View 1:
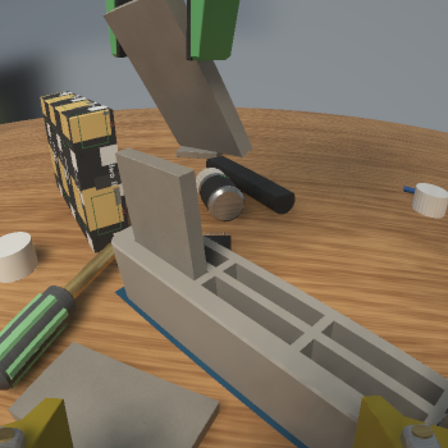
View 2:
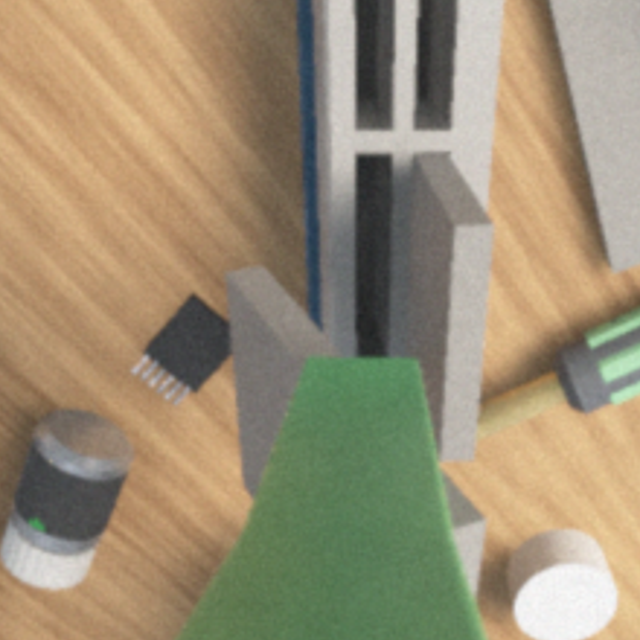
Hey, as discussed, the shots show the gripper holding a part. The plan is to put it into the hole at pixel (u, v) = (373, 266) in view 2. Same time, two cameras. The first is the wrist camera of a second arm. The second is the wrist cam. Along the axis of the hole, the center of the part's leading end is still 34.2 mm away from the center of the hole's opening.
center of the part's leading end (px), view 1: [213, 146]
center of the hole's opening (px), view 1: [188, 243]
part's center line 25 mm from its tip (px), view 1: [188, 98]
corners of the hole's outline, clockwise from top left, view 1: [153, 230], [166, 223], [229, 259], [215, 267]
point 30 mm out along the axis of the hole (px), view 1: [179, 179]
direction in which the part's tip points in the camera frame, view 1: [0.38, 0.54, 0.75]
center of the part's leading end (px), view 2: [251, 383]
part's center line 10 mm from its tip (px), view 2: [272, 412]
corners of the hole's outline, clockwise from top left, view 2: [354, 152], [393, 152], [389, 364], [355, 365]
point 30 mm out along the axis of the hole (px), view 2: [391, 326]
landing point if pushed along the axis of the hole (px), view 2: [250, 308]
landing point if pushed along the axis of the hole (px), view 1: [219, 214]
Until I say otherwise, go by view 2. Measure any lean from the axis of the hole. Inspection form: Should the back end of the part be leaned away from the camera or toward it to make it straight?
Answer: The back end should be leaned 8° toward the camera.
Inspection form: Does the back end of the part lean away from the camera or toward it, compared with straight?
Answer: The back end leans 8° away from the camera.
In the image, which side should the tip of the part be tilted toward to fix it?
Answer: Right
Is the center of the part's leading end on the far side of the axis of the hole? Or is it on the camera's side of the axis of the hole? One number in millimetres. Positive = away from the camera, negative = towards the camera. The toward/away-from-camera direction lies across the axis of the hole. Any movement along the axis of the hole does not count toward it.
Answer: +5.0
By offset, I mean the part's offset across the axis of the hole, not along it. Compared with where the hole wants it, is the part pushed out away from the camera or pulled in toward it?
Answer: Pushed out
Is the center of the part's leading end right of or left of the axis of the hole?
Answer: left
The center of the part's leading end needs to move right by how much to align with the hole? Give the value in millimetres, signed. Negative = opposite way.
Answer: +25.8
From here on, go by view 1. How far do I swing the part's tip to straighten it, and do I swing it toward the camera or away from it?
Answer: 8°, toward the camera
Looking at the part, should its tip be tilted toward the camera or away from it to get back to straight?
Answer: toward
